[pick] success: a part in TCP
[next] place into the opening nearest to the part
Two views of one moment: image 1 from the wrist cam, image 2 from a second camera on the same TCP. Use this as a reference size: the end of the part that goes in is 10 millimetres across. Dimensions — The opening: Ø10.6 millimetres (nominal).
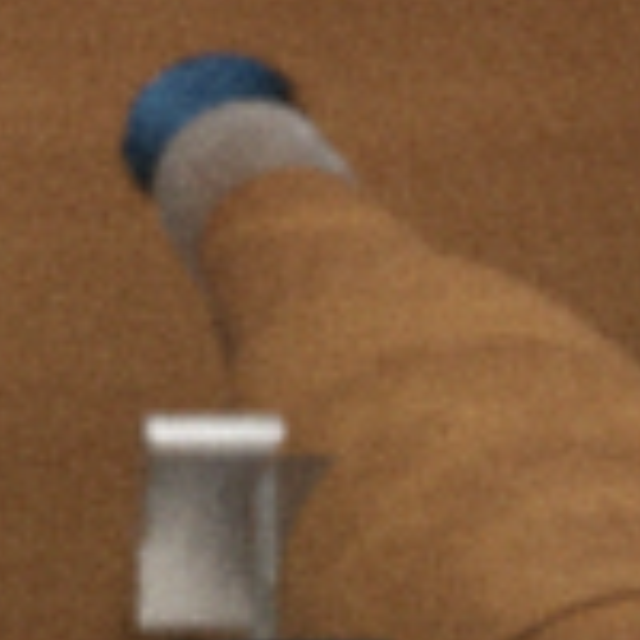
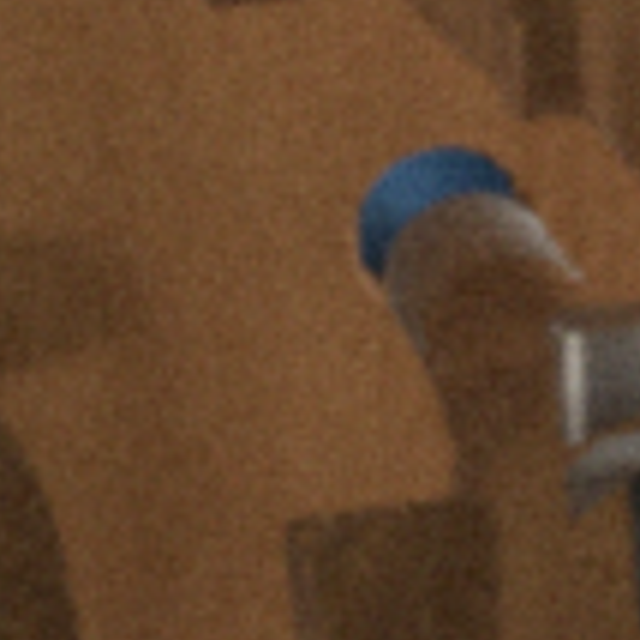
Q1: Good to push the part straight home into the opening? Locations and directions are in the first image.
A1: Yes. It's lined up and straight, so guide it straight in.
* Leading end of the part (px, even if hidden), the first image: (237,175)
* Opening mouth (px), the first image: (217,144)
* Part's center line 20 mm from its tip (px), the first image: (344,336)
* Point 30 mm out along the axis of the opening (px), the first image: (380,387)
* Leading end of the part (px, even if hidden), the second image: (461,262)
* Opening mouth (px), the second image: (442,233)
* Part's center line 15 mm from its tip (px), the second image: (535,373)
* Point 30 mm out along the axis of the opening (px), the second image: (600,467)
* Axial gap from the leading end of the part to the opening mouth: 0.0044 m
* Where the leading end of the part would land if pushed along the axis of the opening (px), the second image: (441,233)
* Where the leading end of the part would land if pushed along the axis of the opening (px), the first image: (217,145)
